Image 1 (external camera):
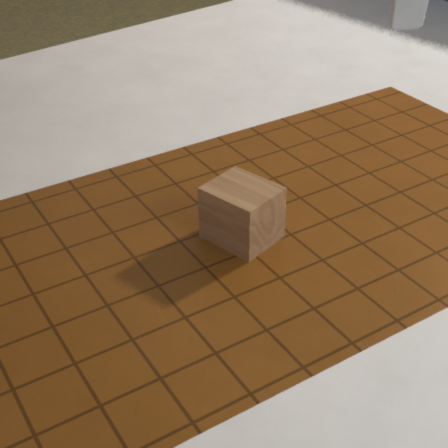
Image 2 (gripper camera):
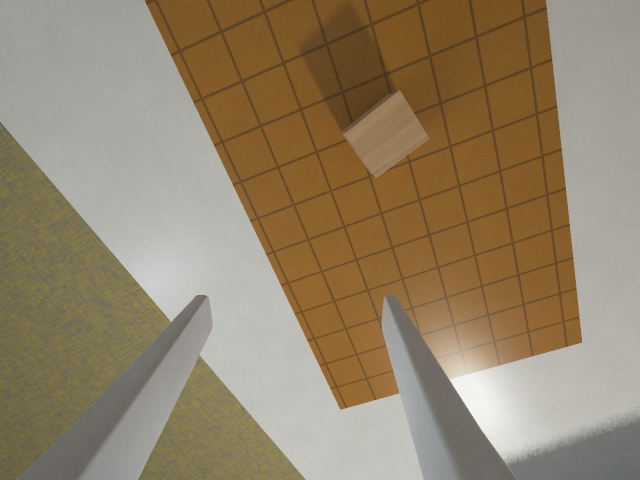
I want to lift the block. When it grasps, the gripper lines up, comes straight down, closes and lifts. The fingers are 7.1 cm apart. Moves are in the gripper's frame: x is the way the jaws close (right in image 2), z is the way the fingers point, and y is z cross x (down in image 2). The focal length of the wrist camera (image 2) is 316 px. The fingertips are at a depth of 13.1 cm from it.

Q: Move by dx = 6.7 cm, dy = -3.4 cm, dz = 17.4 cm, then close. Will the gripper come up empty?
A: Yes

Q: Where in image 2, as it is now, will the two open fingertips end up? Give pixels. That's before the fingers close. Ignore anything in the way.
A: [344, 168] and [424, 168]

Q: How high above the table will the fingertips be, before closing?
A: 1.8 cm

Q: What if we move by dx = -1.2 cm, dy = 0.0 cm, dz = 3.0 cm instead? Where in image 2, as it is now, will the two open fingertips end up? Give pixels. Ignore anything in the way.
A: [207, 277] and [348, 277]

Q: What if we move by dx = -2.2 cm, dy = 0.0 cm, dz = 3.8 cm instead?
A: [192, 270] and [327, 271]
